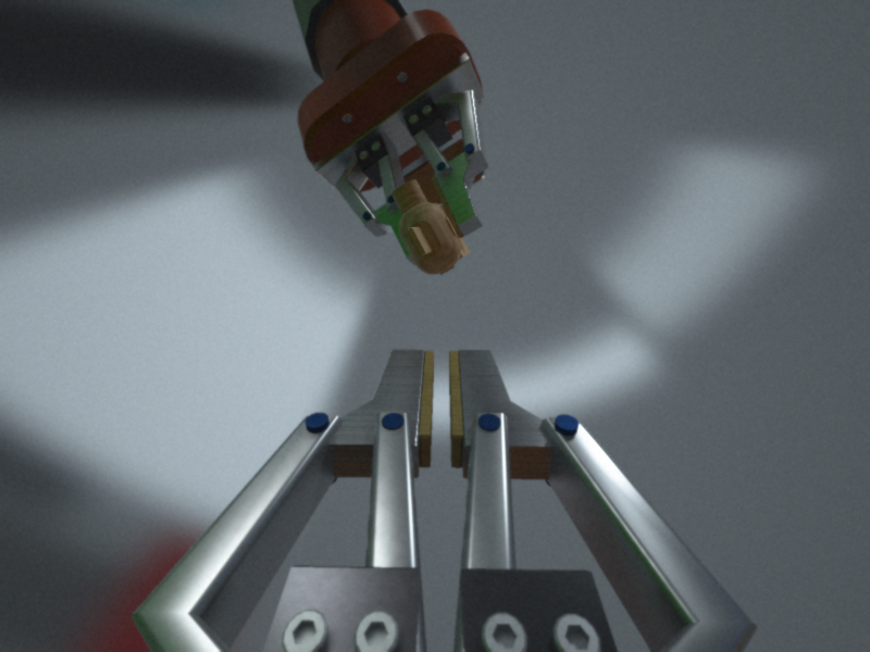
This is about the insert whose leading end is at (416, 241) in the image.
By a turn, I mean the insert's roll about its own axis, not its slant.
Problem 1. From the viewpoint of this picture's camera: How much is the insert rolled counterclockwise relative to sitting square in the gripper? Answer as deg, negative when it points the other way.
-1
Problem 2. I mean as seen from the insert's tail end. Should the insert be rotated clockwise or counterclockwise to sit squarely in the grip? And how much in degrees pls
clockwise, 1°
